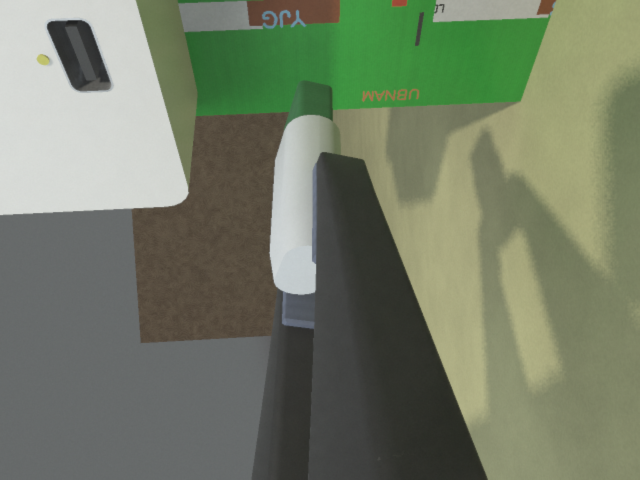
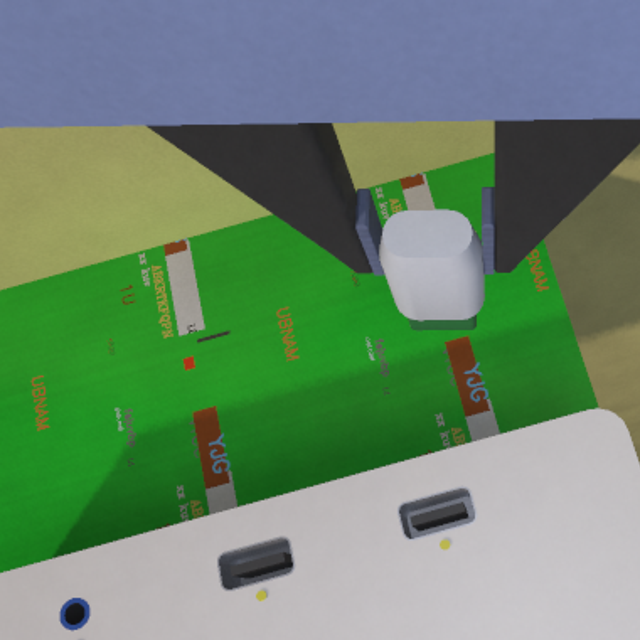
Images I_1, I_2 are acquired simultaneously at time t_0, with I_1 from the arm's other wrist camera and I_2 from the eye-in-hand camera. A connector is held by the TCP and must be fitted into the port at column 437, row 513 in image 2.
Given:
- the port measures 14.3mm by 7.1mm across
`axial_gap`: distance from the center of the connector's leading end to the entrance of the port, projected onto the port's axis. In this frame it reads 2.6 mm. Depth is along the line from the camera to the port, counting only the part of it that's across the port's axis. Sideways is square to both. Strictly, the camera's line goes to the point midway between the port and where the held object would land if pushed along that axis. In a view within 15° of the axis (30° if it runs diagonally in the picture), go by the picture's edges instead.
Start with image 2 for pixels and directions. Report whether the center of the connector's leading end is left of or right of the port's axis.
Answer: right

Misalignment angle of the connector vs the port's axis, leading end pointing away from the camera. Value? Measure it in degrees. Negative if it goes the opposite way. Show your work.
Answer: If it were straight, the connector would be seen about 25° from end-on
It's seen about 21° from end-on
Its rear end leans 25 - 21 = 4° towards the camera, so its leading end points away from the camera
Answer: 4

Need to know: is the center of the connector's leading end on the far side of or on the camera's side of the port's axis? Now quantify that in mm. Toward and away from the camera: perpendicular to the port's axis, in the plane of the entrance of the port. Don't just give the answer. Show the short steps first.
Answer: Image 2: leading end at (443, 316), port at (437, 513)
Image 1: leading end at (307, 109), port at (80, 57)
Let g be the gap along the axis, d the offset away from image 2's camera, and s the offset to the right in image 2
s ≈ 15.9 mm
In image 2 it looks 30.5 mm out along the axis: 0.19 g + 0.94 d - 0.3 s = 30.5
In image 1 it looks -5.7 mm out along the axis: 0.63 g - 0.46 d + 0.62 s = -5.7
Solving: g = 2.4 mm, d = 37.0 mm
Answer: 37.0 mm to the far side

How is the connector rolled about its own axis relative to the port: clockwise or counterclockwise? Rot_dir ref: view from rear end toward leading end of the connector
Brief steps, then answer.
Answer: Across its leading end, its midline runs from (410, 316) to (476, 315)
Matched to the port, that would run from (411, 324) to (475, 307)
So it's rolled about 16° clockwise
Answer: clockwise
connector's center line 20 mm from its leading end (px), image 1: (305, 191)
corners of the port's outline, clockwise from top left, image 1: (43, 21), (88, 19), (113, 89), (74, 91)
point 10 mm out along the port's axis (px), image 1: (69, 95)
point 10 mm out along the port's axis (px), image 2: (430, 505)
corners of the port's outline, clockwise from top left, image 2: (397, 505), (467, 486), (477, 521), (406, 540)
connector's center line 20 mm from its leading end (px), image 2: (435, 275)
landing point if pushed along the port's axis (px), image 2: (444, 321)
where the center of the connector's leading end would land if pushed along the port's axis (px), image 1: (306, 100)

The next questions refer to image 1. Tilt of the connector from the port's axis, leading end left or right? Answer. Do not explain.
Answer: right

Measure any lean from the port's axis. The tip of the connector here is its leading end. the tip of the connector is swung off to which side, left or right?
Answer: right
